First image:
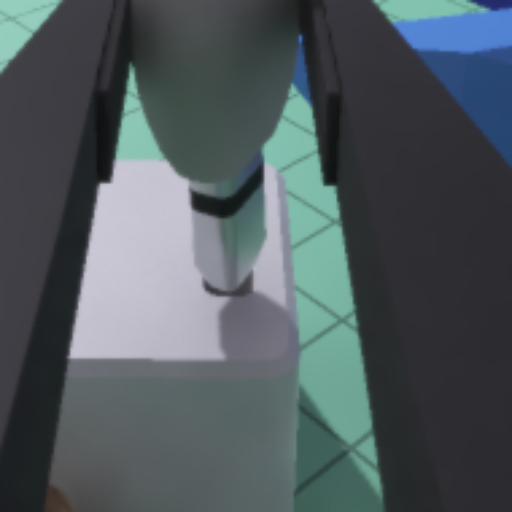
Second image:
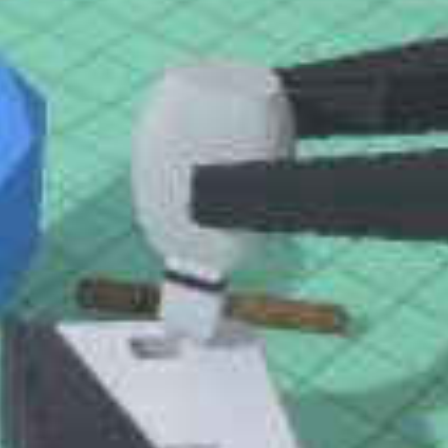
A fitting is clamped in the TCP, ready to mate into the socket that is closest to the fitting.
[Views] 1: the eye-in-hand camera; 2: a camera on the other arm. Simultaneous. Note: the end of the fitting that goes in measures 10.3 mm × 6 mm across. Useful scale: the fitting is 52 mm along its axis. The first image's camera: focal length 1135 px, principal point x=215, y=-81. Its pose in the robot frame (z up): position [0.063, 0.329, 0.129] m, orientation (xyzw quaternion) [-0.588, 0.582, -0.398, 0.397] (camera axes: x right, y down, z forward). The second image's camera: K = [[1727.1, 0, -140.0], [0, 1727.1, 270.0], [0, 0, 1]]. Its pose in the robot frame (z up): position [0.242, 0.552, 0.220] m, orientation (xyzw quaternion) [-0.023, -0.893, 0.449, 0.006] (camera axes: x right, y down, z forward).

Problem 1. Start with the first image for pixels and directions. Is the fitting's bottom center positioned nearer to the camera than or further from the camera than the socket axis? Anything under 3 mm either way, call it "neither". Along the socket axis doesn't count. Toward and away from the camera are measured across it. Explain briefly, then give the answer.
The first image: bottom at x=232, y=273, socket at x=228, y=267
The second image: bottom at x=188, y=332, socket at x=162, y=346
Let g be the gap along the axis, d the offset away from the first image's camera, and s the offset to the right in the first image
s ≈ 0.4 mm
In the first image it looks -0.7 mm out along the axis: 0.78 g + 0.62 d = -0.7
In the second image it looks 4.0 mm across the axis (right is positive): -0.97 d - 0.24 s = 4.0
Solving: g = 2.5 mm, d = -4.2 mm
Final answer: Nearer
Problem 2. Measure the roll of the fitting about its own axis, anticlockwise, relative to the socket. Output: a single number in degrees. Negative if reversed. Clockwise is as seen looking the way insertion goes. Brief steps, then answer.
Across its bottom, its midline runs from x=218, y=268 to x=245, y=277
Matched to the socket, that would run from x=216, y=273 to x=247, y=272
So it's rolled about 29° clockwise
Final answer: -29
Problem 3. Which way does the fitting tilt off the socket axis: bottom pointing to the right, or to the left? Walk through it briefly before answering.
Bottom at x=232, y=273
30 mm back along its center line: x=221, y=58
If it were straight, that would be at x=235, y=58
The difference has a component of 14.1 px to the left
At about 8.76 px/mm, that's 14.1 / 8.76 = 1.6 mm
Its rear end leans asin(1.6 / 30) = 3° that way, so its bottom points to the right
Final answer: Right
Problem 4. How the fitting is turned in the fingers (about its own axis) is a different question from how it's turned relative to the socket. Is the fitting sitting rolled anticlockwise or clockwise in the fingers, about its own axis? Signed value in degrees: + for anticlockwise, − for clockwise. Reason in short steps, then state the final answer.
Across its bottom, its midline runs from x=218, y=268 to x=245, y=277
Square in the fingers, that would run from x=216, y=273 to x=247, y=272
So it's rolled about 29° clockwise
Final answer: -29
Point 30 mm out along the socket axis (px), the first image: x=231, y=60
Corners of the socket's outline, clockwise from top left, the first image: x=204, y=240, x=252, y=241, x=254, y=295, x=203, y=295
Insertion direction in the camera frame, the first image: [-0.01, 0.93, 0.37]
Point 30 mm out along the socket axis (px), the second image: x=179, y=200
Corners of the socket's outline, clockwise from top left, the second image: x=127, y=335, x=189, y=333, x=197, y=357, x=134, y=359
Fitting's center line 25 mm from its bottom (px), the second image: x=205, y=215
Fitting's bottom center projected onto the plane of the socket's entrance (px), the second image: x=186, y=344
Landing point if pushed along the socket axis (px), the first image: x=231, y=289
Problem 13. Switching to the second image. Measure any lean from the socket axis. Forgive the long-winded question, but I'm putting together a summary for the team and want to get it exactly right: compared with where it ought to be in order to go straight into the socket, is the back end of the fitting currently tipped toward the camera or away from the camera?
Toward
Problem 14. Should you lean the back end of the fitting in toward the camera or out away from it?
away
